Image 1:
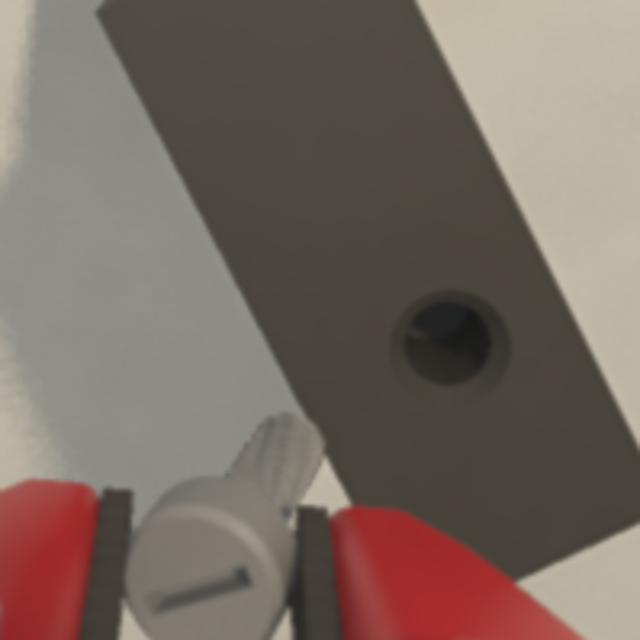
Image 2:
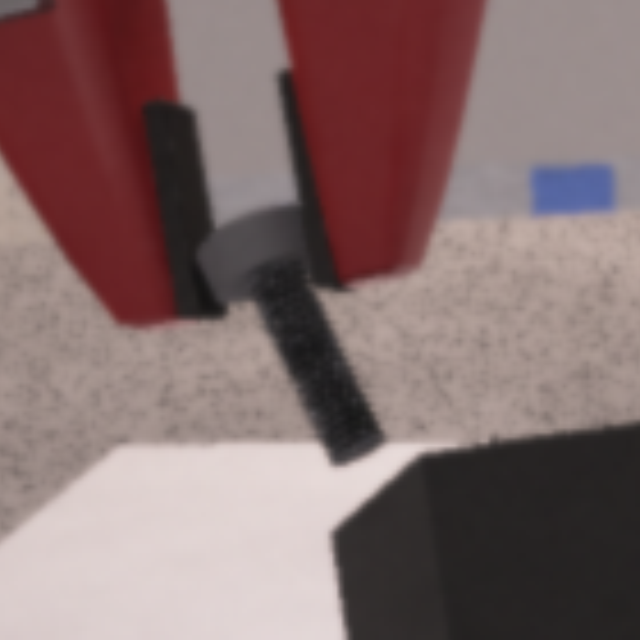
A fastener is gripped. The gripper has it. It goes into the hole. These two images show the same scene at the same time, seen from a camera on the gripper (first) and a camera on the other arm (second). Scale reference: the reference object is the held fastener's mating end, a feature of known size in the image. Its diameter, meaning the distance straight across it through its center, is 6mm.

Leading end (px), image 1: (290, 445)
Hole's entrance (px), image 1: (450, 349)
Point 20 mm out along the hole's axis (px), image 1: (490, 445)
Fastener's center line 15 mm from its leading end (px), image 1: (237, 528)
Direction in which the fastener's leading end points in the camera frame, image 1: [0.30, -0.12, 0.94]
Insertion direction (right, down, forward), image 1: [0.01, -0.11, 0.99]
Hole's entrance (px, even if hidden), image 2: (522, 464)
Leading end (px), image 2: (360, 453)
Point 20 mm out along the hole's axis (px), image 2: (489, 260)
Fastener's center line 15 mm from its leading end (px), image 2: (291, 312)
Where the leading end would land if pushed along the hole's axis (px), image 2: (365, 487)
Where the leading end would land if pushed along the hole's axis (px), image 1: (288, 430)

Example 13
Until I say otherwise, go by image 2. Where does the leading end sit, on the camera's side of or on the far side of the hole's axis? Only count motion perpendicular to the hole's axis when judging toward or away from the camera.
Camera's side

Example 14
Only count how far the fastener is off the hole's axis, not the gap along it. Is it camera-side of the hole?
Yes.

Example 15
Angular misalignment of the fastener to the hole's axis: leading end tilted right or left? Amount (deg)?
17 degrees right

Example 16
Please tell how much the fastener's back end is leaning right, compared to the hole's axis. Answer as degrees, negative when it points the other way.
-17

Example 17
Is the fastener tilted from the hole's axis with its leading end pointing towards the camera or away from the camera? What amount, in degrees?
4 degrees towards

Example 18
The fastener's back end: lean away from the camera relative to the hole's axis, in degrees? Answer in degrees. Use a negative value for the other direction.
4
